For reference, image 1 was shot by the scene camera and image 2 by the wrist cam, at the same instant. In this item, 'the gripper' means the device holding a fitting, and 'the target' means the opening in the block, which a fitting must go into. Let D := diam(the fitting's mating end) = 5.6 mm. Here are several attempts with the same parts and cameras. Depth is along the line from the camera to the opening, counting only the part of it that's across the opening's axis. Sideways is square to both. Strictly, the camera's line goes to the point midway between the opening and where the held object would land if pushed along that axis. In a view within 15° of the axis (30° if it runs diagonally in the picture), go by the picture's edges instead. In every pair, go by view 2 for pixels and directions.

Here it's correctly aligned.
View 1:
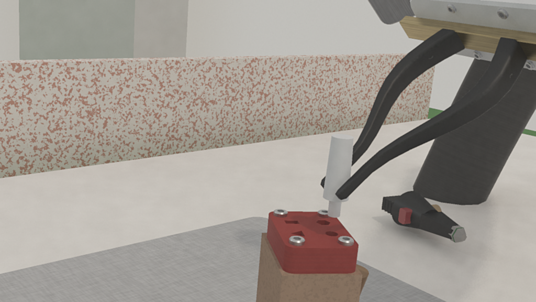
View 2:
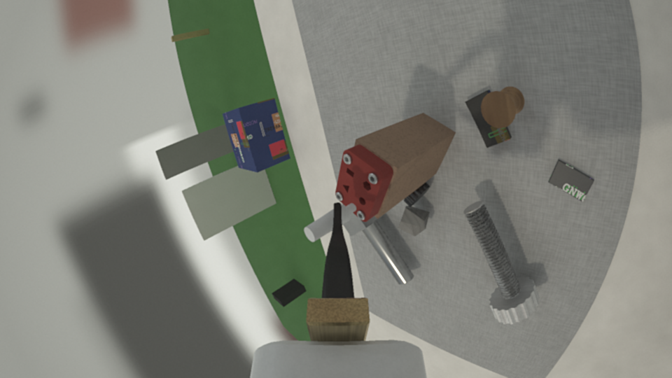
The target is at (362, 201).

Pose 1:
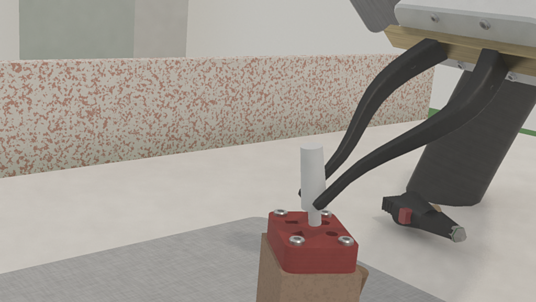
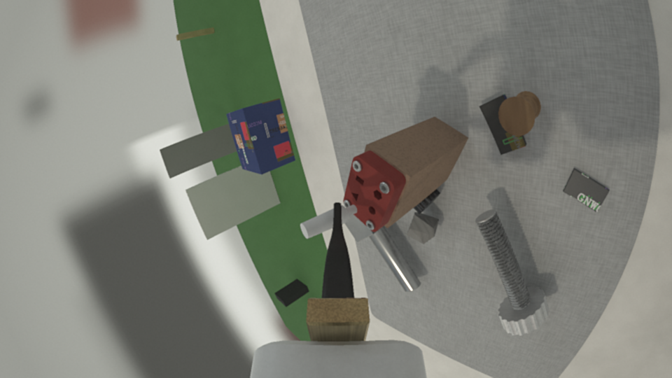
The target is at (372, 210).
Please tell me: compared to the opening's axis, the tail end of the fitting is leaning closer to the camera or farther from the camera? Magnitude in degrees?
farther, 6°
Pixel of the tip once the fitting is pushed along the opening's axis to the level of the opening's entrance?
(360, 204)

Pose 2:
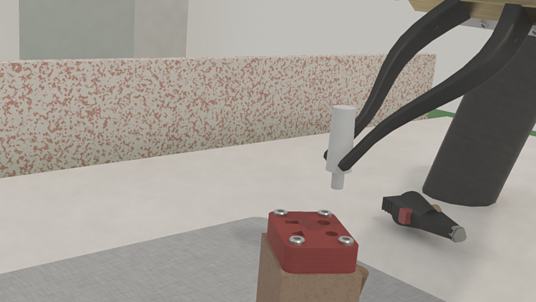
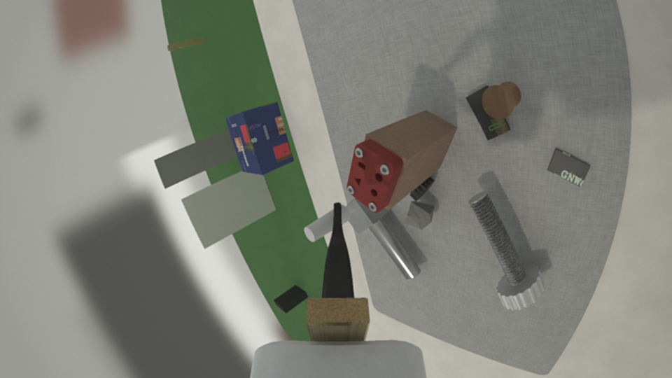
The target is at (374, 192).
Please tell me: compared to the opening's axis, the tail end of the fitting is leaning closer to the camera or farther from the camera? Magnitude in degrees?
farther, 1°
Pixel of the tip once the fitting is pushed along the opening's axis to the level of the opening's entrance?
(374, 193)

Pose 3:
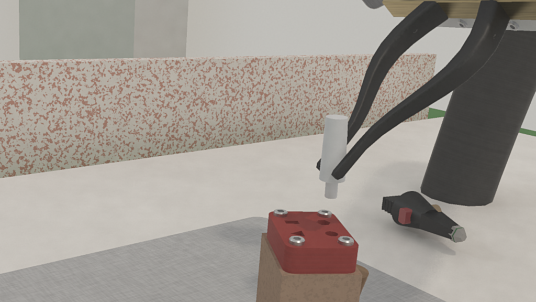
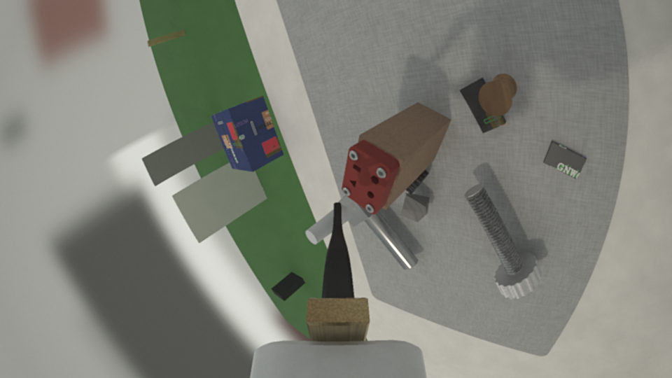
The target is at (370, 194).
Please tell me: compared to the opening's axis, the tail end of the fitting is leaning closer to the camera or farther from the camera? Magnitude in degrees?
farther, 1°
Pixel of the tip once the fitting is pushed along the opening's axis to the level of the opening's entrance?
(368, 192)

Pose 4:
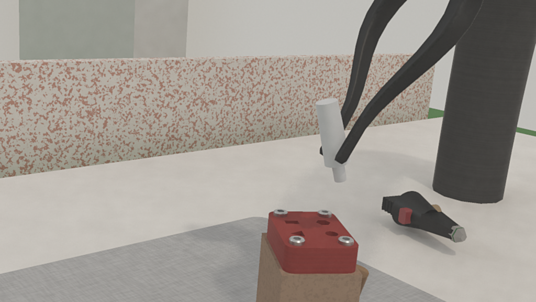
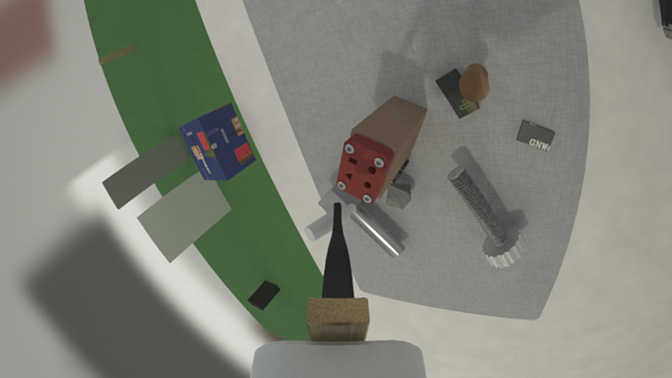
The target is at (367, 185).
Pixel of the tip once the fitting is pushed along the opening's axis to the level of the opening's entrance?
(369, 185)

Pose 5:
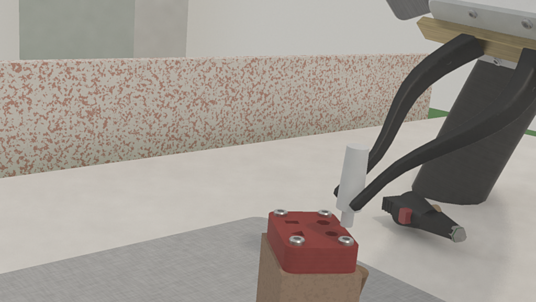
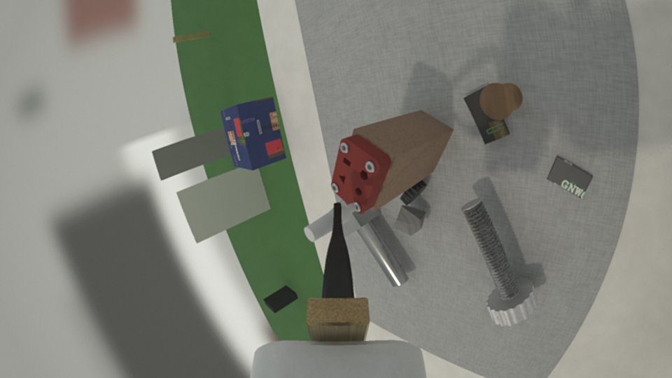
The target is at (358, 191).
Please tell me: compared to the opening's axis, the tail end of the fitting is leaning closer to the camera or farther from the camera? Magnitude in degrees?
farther, 2°
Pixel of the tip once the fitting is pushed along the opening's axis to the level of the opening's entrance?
(360, 202)
